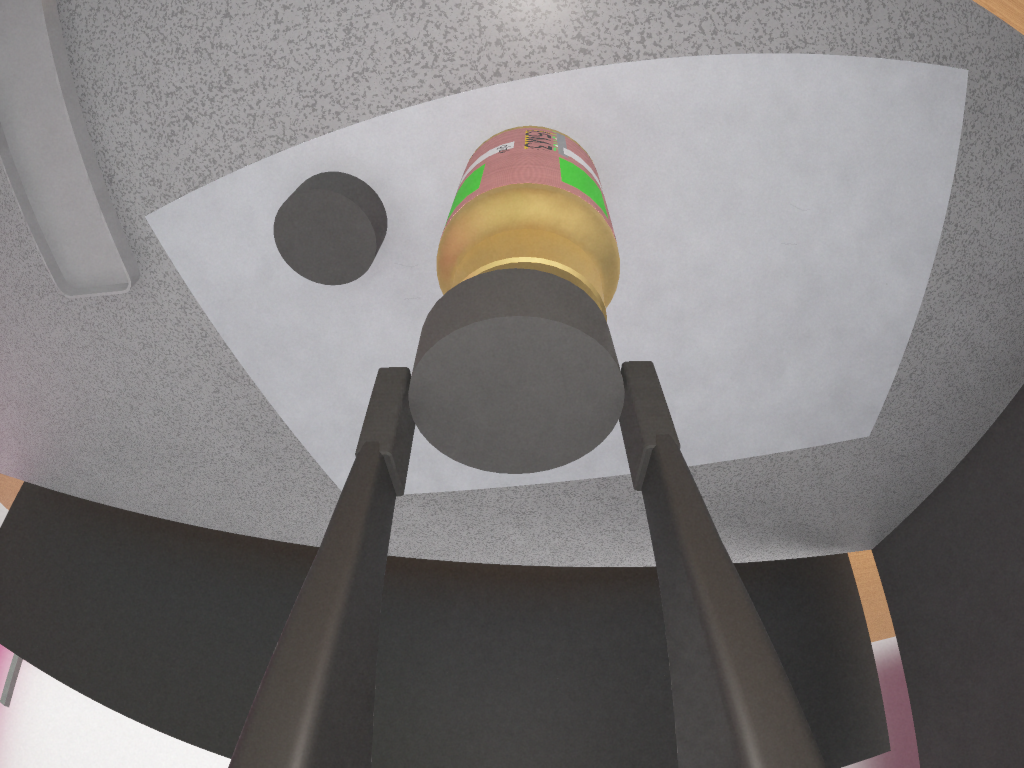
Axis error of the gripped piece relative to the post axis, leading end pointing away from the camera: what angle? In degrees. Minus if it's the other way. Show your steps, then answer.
If it were straight, the gripped piece would be seen about 42° from end-on
It's seen about 38° from end-on
Its back end leans 42 - 38 = 4° closer to the camera, so its leading end points farther from the camera
So: 4

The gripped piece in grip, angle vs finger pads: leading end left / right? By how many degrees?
0°

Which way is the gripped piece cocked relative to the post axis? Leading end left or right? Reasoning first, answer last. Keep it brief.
Leading end at (515, 352)
20 mm back along its center line: (516, 398)
If it were straight, that would be at (512, 401)
The difference has a component of 3.9 px right
At about 3.69 px/mm, that's 3.9 / 3.69 = 1.1 mm
Its back end leans asin(1.1 / 20) = 3° that way, so its leading end points left
So: left

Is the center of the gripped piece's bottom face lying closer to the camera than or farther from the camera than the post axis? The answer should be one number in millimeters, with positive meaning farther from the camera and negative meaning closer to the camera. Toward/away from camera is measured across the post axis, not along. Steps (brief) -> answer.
Leading end at (515, 352), post at (525, 328)
Gap along the axis ≈ 13.4 mm
Pushed straight on, it lands at (517, 324)
Its miss has a component of 3.5 px closer to the camera
Scale that way ≈ 2.42 px/mm
Offset = 3.5 / 2.42 = 1.4 mm
So: -1.4

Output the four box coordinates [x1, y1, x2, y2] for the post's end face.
[448, 262, 604, 383]

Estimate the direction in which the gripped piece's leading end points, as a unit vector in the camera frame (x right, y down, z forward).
[-0.01, -0.66, 0.75]
